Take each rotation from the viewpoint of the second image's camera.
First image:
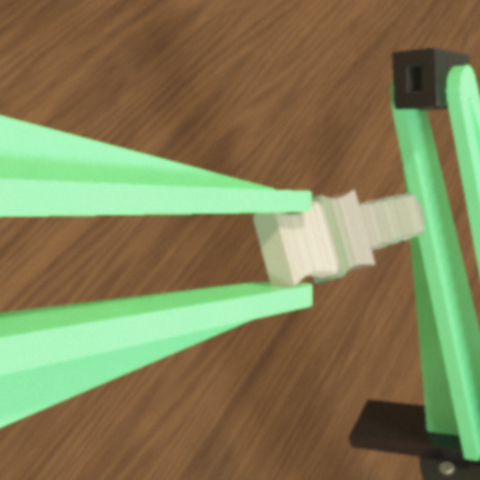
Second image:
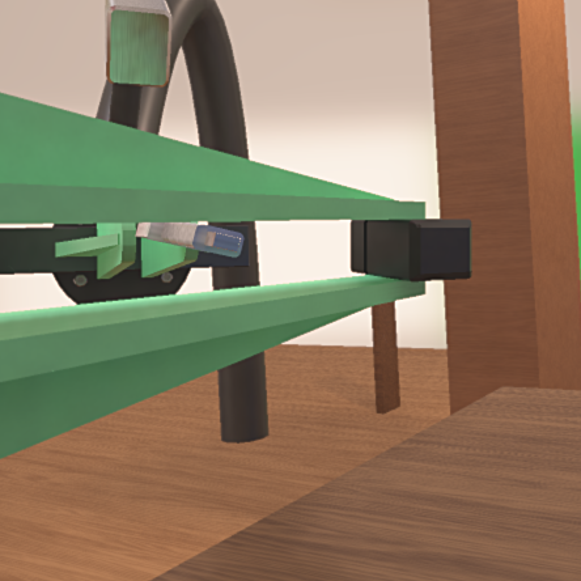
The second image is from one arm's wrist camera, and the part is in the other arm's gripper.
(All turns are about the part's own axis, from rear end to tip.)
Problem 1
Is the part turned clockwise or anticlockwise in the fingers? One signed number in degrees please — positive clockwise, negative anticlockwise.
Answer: 14
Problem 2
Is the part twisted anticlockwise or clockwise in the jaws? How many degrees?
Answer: 14° clockwise
